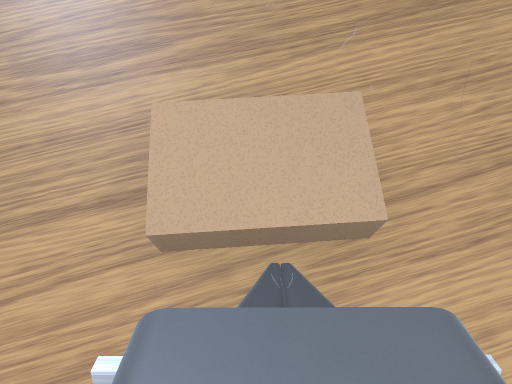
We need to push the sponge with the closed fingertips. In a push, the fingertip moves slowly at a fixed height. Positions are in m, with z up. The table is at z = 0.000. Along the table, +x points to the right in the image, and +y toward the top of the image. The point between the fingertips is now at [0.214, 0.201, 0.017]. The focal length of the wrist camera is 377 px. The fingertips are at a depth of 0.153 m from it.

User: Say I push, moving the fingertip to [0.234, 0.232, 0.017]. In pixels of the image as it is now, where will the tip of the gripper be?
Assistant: [324, 196]

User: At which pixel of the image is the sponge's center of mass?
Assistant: [261, 171]

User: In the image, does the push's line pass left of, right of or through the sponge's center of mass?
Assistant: Right of it

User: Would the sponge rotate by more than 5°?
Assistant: Yes.
